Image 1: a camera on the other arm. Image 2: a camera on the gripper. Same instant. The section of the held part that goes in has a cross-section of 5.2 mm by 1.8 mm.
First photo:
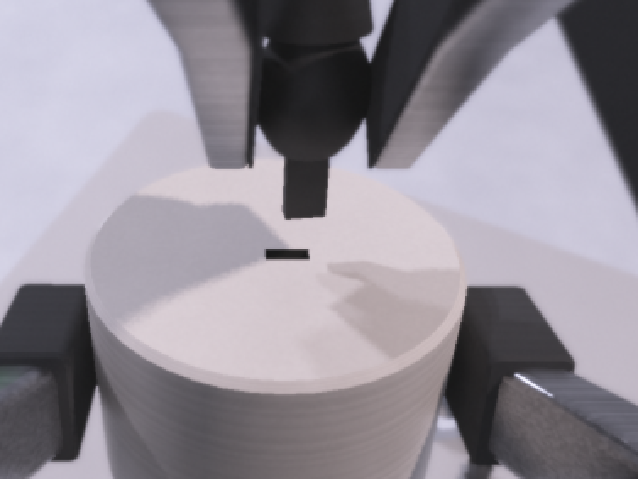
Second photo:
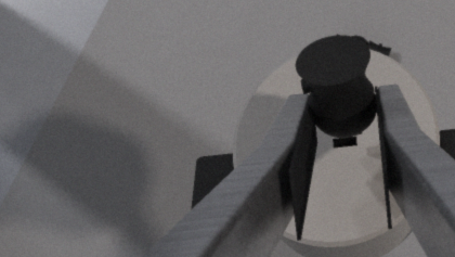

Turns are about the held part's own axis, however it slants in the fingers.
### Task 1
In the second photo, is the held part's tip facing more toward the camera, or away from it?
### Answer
away

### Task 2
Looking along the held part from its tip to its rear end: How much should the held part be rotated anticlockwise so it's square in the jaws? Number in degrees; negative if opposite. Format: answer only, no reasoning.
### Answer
+8
